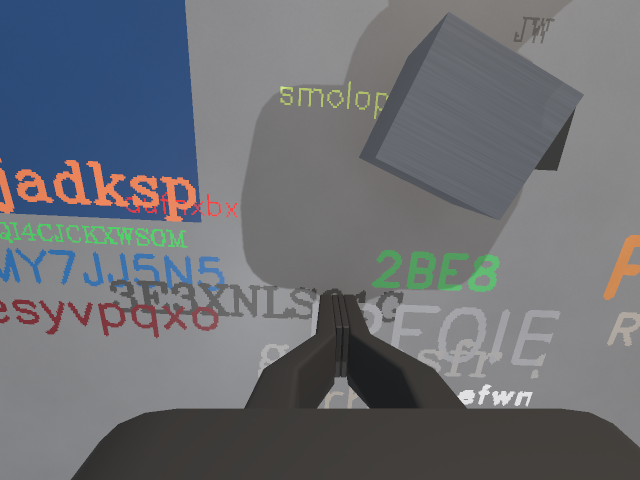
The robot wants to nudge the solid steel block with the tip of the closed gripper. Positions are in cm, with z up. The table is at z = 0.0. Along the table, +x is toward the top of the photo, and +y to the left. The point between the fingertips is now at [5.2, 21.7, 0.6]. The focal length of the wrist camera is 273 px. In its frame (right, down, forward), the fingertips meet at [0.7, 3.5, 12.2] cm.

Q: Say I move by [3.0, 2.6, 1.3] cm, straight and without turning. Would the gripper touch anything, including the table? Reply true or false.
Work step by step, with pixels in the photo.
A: Path of the gripper's tip: [336, 317] to [271, 266]
Height above the table: 0.6 cm to 1.8 cm
Nothing is in the way.
Answer: false

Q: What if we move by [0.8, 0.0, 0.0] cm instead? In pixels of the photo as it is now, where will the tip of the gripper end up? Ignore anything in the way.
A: [336, 301]
